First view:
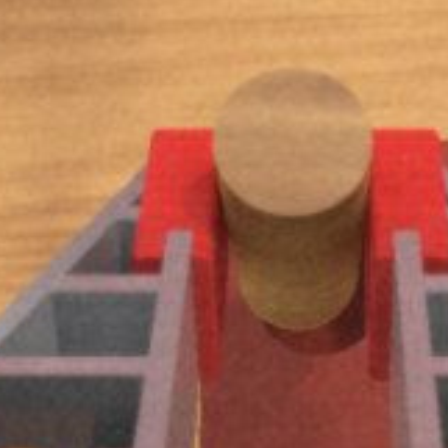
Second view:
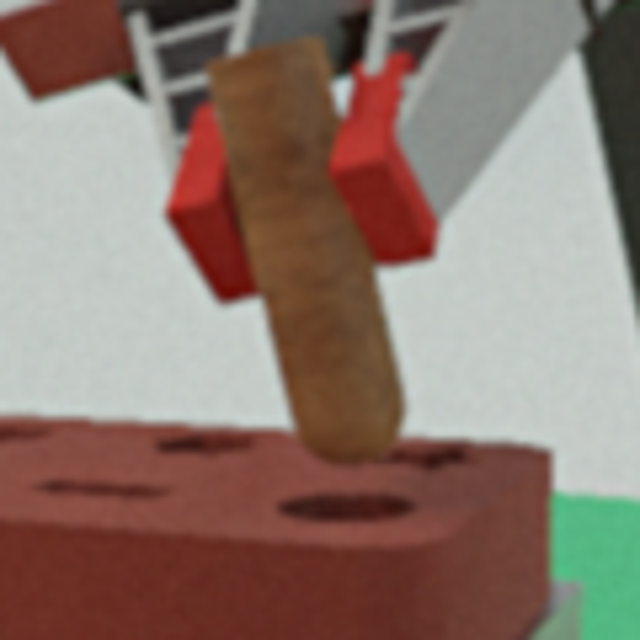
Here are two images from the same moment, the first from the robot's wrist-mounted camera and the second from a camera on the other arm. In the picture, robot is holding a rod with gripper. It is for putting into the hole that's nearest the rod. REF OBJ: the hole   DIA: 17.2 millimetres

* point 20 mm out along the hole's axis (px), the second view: [345, 342]
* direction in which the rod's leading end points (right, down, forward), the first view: [0.00, 0.29, 0.96]
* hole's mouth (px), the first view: [320, 288]

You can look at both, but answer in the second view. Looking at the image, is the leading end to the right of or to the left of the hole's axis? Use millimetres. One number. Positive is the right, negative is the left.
1.8

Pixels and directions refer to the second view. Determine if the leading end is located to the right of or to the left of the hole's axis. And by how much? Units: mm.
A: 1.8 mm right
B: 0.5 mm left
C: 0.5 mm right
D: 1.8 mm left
A
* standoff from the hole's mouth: 5.3 mm
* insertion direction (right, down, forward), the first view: [0.22, 0.25, 0.94]
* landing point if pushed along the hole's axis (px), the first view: [308, 294]
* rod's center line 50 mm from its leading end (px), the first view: [292, 142]
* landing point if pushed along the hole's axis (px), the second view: [361, 507]

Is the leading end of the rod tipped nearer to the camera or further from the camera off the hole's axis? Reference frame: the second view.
nearer

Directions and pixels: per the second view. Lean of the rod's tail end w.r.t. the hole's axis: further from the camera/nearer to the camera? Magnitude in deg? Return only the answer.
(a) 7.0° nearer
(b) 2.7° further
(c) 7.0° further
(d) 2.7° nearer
b
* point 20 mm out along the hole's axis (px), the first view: [281, 250]

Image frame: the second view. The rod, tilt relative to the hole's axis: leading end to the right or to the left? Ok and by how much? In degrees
right, 12.9°

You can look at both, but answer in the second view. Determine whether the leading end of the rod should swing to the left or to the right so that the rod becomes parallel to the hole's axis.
left
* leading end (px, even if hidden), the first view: [298, 285]
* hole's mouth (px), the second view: [347, 507]
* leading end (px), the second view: [361, 463]

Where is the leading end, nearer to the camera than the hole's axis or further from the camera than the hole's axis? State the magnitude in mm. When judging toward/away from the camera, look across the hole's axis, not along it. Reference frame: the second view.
0.0 mm
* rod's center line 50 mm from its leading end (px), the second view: [263, 55]

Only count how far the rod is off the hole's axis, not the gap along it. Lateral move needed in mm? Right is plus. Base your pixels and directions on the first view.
1.6 mm

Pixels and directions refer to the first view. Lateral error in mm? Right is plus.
-1.6 mm
